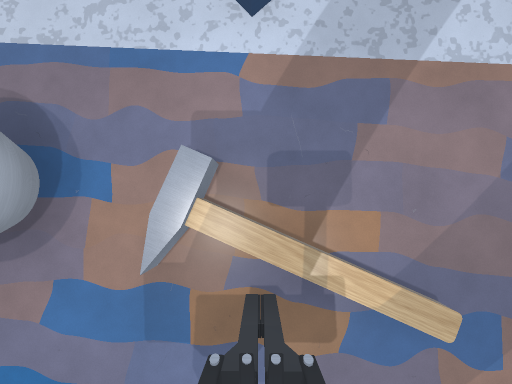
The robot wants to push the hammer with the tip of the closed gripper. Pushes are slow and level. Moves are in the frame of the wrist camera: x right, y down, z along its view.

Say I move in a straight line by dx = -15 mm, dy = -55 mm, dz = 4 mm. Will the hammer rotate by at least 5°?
Yes.
